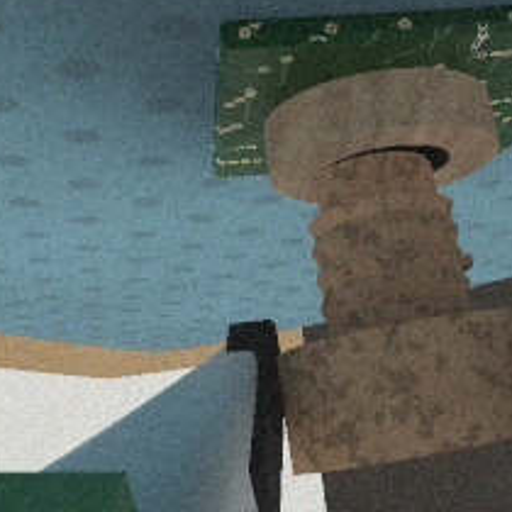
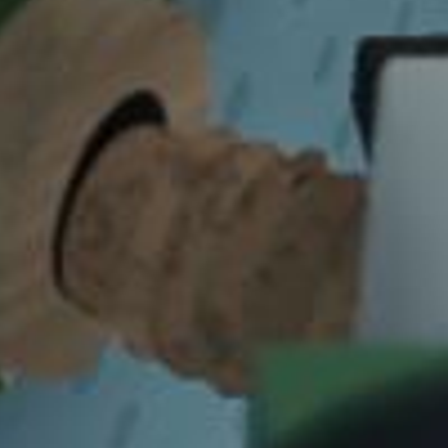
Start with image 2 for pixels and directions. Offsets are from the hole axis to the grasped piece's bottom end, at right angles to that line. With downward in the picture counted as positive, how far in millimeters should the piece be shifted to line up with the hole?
-1.3 mm

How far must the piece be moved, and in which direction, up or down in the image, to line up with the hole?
1.3 mm up

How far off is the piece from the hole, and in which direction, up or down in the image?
1.3 mm down

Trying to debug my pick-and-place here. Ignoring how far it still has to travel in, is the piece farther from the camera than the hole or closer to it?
Farther

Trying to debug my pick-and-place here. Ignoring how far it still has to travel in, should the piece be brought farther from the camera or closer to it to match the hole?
Closer
